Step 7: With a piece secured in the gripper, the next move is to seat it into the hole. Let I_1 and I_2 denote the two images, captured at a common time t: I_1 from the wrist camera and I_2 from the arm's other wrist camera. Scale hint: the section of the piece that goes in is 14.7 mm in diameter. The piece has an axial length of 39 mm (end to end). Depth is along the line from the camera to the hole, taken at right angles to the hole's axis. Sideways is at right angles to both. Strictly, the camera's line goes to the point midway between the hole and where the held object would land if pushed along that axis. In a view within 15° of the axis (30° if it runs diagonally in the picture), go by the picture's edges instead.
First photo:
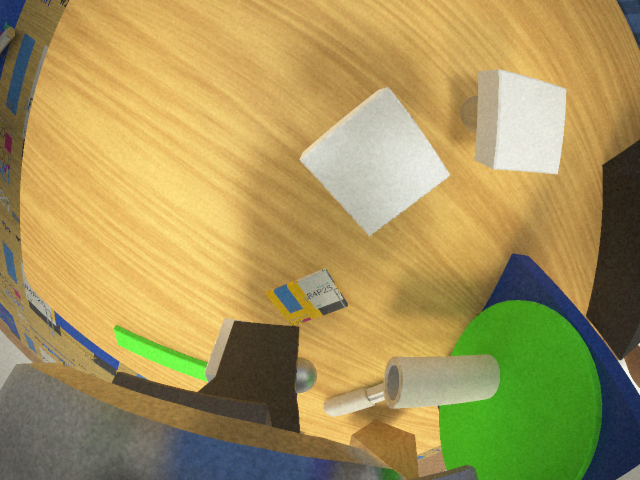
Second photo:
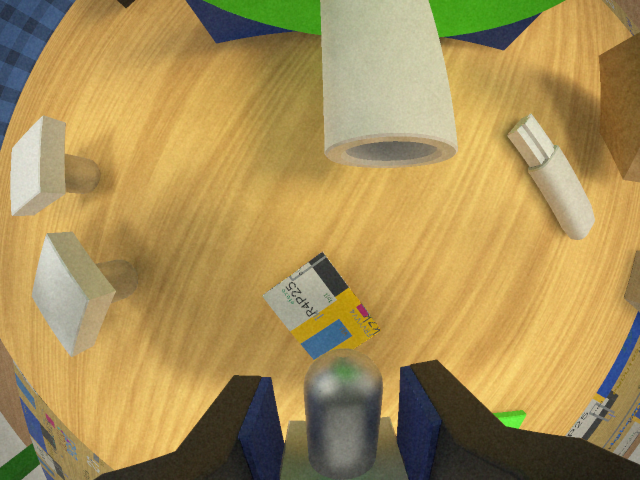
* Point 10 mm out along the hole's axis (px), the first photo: (370, 382)
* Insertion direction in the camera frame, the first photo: [0.99, 0.13, 0.05]
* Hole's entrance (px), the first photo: (391, 382)
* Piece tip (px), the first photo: (316, 376)
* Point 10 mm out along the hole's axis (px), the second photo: (393, 210)
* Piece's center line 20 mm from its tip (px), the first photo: (265, 370)
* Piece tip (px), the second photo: (343, 353)
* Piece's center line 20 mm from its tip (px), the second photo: (342, 434)
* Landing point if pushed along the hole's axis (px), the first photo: (400, 379)
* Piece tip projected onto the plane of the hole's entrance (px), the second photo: (340, 148)
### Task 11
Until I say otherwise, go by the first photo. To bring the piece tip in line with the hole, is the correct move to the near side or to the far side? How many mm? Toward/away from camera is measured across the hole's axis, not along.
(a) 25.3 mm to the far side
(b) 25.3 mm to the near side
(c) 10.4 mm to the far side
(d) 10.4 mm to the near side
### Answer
c
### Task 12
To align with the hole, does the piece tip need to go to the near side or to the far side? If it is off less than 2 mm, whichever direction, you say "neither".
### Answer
Far side
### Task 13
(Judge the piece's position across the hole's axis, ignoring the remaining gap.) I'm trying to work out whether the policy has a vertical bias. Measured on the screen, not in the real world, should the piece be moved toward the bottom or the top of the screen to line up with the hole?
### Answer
Bottom
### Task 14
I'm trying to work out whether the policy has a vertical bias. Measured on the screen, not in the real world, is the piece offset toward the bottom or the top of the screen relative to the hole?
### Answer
Top
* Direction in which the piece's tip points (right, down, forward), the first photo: [0.99, 0.12, 0.04]
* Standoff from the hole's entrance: 34.6 mm
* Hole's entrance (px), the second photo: (391, 155)
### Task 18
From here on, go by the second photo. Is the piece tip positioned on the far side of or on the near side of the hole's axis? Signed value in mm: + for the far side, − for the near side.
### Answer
-5.8
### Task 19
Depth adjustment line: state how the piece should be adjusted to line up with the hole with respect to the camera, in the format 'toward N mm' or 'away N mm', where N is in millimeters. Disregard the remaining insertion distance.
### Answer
away 5.8 mm
